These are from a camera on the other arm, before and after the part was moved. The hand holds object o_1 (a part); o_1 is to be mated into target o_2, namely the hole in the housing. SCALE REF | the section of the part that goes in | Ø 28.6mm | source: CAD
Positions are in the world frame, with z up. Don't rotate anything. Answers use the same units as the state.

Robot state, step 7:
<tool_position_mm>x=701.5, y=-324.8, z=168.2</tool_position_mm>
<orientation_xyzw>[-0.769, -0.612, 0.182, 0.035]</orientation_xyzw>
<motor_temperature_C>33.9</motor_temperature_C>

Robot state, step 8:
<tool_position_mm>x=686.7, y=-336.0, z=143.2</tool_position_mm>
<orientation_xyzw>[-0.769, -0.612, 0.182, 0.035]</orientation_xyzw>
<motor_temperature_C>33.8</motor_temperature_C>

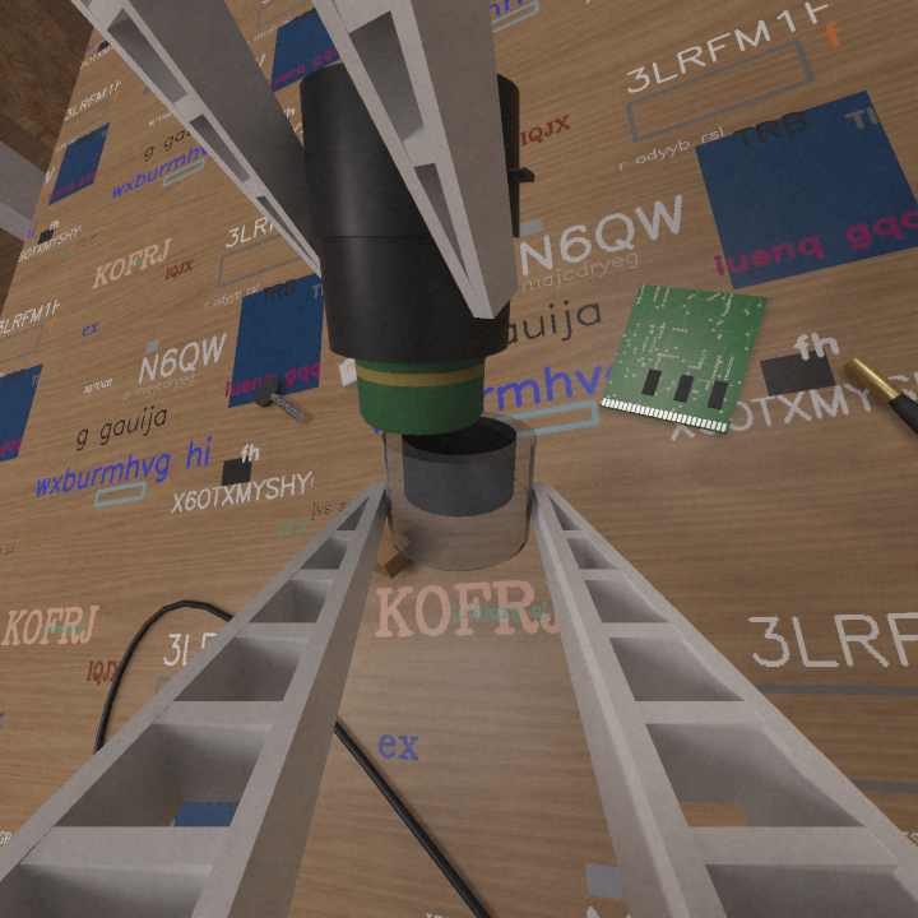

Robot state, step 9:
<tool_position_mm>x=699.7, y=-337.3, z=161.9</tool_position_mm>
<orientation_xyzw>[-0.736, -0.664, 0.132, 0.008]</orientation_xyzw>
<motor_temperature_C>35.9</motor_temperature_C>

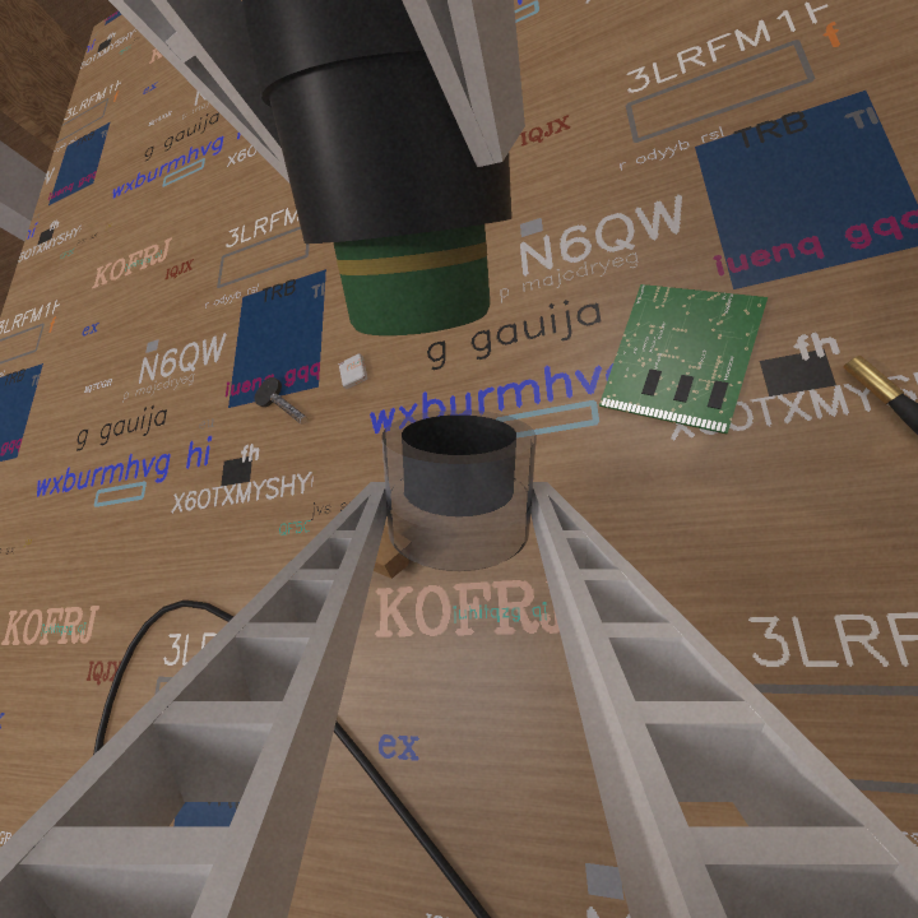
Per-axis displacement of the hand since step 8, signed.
x=13.0, y=-1.3, z=18.7
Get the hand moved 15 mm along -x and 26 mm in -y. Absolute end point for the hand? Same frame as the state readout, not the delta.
x=684.7, y=-363.3, z=161.9
